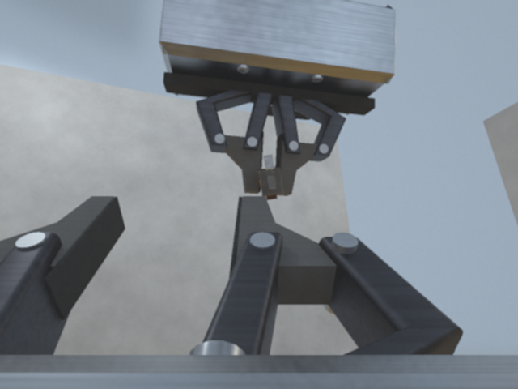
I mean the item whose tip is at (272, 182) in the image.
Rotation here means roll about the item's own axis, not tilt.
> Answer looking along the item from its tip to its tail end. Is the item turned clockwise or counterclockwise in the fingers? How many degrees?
Counterclockwise, 13°

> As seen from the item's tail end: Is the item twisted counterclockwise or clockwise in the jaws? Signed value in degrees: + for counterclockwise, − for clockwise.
-13
